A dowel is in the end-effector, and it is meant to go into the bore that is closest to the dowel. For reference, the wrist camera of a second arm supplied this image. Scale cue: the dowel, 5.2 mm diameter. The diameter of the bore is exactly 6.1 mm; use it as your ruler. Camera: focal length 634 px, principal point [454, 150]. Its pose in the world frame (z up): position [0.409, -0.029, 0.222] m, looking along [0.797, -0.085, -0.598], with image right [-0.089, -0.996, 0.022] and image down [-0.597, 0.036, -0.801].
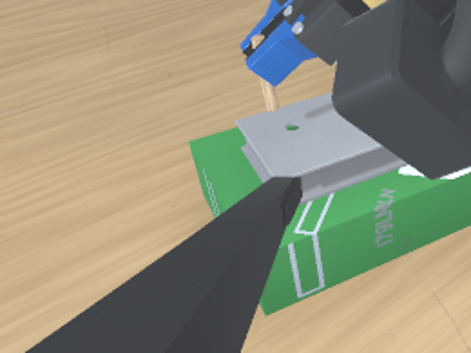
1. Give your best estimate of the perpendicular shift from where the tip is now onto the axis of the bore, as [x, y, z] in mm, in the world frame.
[2.1, -6.3, 0.0]

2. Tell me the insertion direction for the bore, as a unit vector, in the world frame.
[0.00, 0.00, -1.00]

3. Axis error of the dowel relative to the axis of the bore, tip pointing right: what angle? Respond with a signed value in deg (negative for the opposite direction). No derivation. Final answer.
2

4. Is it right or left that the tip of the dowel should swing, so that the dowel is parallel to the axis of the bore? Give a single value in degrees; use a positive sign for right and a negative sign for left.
-2

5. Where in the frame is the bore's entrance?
[292, 126]

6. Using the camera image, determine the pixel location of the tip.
[273, 111]

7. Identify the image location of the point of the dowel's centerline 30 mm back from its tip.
[260, 49]

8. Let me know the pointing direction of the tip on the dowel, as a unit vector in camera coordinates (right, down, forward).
[0.01, 0.79, 0.61]

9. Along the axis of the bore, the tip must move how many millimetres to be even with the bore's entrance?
9.7 mm

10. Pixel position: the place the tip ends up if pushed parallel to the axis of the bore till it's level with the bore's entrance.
[277, 129]

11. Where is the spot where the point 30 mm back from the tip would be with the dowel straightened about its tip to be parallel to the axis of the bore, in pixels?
[262, 48]
